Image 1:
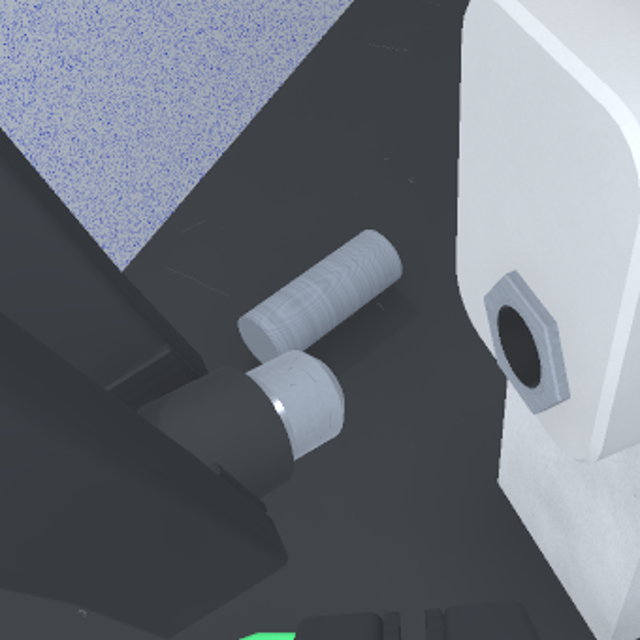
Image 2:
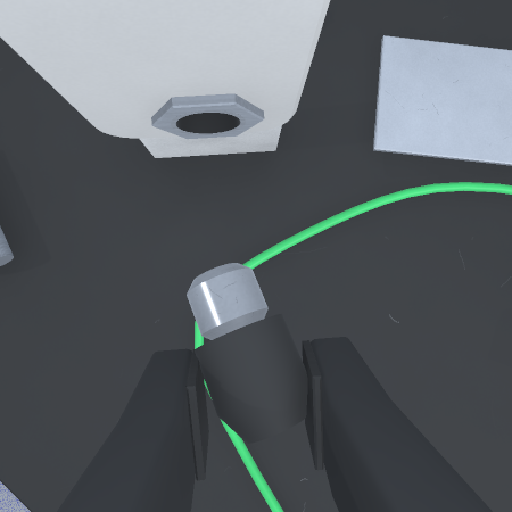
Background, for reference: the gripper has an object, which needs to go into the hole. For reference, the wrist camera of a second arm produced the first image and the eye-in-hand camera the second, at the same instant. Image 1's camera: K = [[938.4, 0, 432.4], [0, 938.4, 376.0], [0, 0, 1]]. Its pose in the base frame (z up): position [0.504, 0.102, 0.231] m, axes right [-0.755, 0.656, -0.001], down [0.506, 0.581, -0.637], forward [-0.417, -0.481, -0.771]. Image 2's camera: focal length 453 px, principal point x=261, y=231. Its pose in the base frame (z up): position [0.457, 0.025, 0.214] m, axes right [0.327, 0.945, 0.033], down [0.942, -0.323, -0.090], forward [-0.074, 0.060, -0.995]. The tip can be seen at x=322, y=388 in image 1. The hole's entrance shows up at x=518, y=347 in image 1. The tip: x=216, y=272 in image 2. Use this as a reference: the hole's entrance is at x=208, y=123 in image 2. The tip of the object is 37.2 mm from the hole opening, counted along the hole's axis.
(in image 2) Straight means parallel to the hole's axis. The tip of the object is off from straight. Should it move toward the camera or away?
toward
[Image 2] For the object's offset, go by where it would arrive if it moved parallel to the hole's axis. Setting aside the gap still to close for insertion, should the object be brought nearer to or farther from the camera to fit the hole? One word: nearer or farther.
farther
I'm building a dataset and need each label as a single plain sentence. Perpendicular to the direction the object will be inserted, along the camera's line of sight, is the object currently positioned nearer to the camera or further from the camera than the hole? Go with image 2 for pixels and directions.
It is positioned nearer to the camera.
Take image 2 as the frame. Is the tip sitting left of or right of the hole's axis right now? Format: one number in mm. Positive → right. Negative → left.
-0.4
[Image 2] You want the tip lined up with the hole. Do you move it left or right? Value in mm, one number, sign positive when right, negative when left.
+0.4
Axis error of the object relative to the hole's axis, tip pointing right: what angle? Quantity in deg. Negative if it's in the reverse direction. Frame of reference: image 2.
-17
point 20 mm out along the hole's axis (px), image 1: x=418, y=384
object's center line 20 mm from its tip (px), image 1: x=219, y=444
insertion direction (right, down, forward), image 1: [0.90, -0.34, 0.28]
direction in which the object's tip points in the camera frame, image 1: [0.71, -0.41, 0.58]
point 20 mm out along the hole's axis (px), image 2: x=213, y=202
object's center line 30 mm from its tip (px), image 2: x=267, y=405
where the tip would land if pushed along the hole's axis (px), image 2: x=206, y=111
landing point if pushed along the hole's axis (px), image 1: x=522, y=314
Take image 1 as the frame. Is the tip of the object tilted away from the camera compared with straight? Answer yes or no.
yes
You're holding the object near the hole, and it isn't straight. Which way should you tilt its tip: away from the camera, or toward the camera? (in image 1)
toward
